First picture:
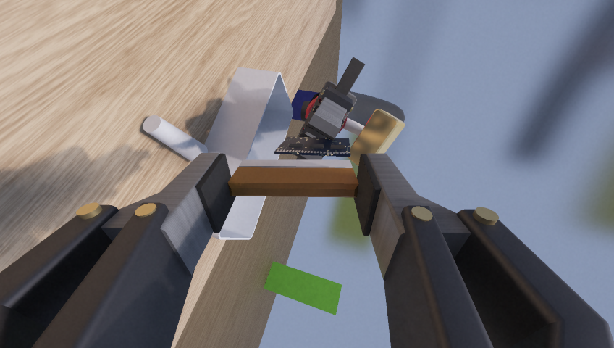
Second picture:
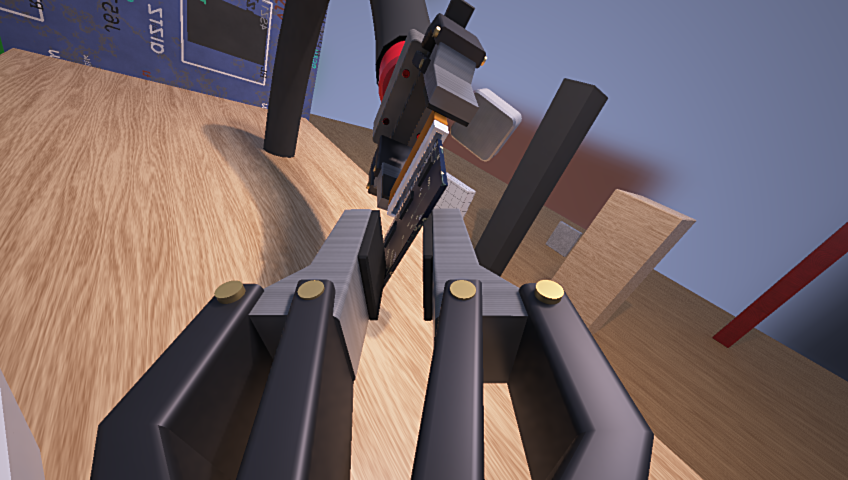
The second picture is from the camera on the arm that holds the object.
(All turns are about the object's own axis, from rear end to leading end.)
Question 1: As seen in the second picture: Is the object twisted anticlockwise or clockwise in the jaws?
Clockwise
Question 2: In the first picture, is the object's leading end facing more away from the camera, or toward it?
Toward
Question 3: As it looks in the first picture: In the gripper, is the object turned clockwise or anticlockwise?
Anticlockwise
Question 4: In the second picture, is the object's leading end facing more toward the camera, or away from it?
Away
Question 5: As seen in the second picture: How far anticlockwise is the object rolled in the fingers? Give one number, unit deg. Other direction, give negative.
-29
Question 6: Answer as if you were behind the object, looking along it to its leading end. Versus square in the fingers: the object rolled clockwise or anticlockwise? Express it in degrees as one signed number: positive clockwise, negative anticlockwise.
29
